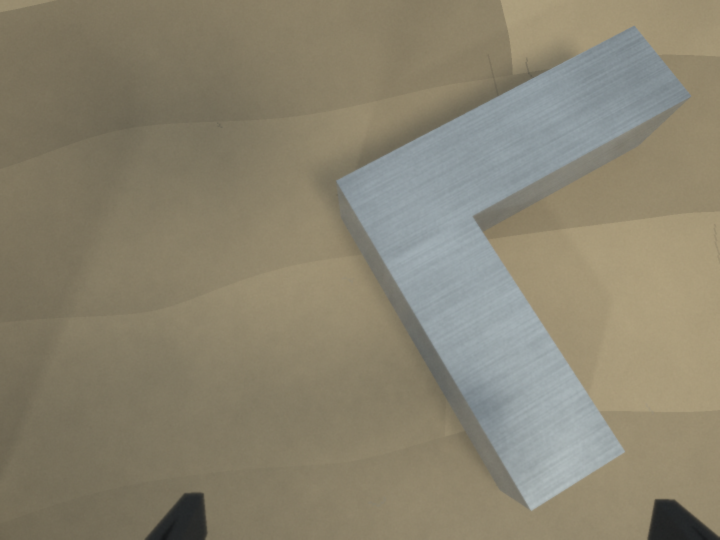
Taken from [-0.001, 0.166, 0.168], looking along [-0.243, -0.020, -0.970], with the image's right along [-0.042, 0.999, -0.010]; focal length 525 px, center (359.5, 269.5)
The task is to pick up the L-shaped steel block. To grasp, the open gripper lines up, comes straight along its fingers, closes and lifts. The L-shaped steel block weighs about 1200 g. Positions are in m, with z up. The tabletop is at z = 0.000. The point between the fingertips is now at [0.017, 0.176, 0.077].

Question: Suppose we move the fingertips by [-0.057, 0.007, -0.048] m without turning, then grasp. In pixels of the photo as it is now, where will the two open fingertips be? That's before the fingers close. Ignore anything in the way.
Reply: [304, 254] and [564, 256]

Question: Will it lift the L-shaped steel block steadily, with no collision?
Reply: No
